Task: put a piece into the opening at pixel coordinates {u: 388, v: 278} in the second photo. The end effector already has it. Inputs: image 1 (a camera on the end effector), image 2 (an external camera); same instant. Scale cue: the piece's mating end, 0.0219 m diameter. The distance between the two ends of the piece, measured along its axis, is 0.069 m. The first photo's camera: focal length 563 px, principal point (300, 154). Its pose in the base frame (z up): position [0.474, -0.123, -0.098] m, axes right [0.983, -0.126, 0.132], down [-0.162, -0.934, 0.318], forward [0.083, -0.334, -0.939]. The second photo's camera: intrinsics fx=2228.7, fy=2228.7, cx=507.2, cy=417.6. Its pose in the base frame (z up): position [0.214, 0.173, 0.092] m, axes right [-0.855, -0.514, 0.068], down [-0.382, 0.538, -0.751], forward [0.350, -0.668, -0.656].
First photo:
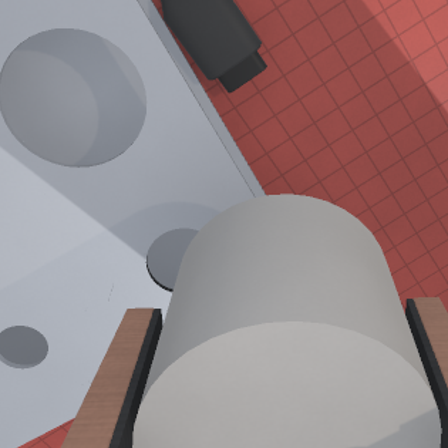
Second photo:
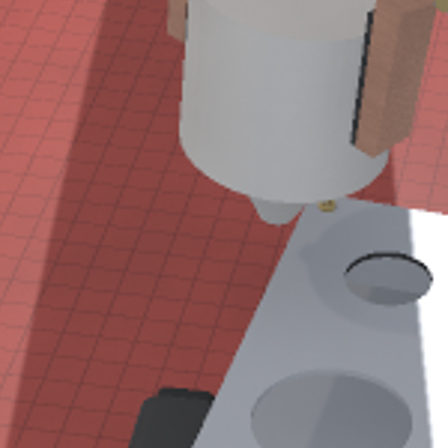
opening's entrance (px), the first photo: (184, 261)
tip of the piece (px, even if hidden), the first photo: (282, 241)
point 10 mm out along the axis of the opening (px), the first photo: (182, 279)
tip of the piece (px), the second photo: (276, 213)
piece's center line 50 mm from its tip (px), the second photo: (295, 46)
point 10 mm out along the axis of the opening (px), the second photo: (389, 246)
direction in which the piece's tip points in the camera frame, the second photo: [-0.16, 0.72, 0.67]
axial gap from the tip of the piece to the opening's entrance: 11.1 mm
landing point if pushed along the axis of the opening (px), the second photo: (276, 249)
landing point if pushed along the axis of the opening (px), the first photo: (279, 224)
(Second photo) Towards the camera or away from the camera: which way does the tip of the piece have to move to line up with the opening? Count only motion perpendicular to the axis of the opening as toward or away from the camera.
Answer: towards
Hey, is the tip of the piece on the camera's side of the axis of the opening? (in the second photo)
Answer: no
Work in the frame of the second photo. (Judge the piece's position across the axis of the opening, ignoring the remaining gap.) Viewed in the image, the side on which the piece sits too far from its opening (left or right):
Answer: Left
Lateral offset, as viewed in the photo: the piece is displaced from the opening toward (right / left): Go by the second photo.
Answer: Left
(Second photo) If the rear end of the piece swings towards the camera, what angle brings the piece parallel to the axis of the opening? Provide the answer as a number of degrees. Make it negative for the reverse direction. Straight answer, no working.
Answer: -2
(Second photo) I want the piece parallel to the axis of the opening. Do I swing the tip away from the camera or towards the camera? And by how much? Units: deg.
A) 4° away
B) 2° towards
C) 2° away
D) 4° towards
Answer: B
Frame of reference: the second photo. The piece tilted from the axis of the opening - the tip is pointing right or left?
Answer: left
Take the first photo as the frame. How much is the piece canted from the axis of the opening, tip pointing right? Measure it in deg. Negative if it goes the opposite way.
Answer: +5
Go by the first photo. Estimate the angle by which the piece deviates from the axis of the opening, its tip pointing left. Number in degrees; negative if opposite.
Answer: -5
